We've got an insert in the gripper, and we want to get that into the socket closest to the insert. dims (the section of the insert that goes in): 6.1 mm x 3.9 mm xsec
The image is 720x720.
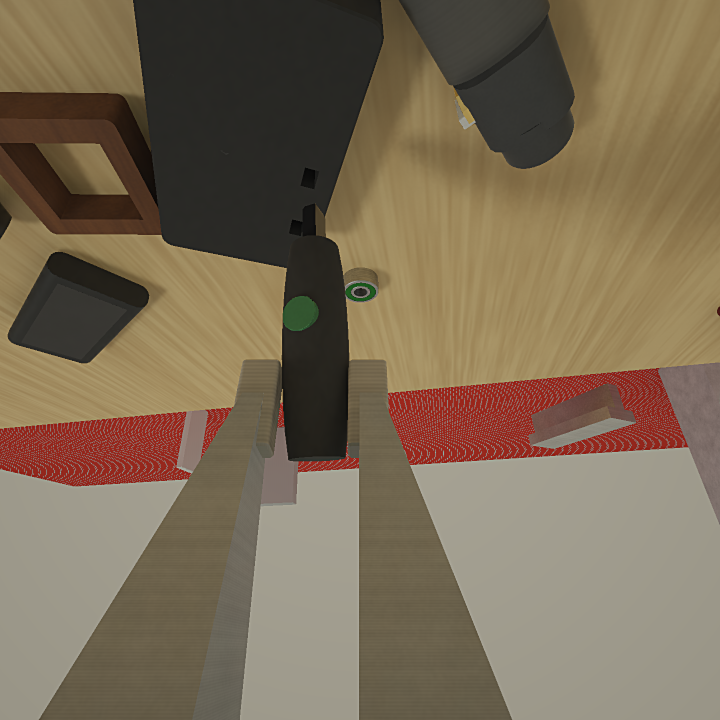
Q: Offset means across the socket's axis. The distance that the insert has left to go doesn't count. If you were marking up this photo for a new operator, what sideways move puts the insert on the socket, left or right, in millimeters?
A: Left, 1.6 mm
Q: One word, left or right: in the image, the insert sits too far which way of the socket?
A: right
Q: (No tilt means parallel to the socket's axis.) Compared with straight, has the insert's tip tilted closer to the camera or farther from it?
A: Closer to the camera.
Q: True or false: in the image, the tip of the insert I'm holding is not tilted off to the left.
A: False
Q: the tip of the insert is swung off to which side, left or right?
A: left
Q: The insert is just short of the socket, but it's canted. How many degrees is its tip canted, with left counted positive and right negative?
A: +3°
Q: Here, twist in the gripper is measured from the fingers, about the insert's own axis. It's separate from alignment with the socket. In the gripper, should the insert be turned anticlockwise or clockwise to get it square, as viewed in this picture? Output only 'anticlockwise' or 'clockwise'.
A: clockwise
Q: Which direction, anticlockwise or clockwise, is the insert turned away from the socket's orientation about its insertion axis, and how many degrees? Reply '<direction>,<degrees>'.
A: anticlockwise,40
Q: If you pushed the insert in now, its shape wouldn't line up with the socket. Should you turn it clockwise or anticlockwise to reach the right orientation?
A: Turn it clockwise.
